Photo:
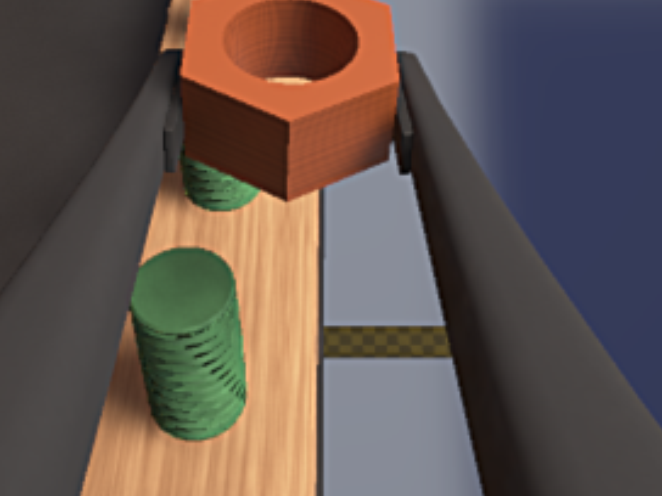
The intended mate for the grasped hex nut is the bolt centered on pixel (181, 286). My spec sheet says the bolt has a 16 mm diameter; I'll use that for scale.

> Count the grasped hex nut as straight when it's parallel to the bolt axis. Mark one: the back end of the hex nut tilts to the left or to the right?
right

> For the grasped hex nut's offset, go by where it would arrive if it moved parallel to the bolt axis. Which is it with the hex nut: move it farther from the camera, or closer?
Move it closer to the camera, 4 mm.

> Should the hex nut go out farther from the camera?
No

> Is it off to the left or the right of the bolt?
right

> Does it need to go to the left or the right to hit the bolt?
left
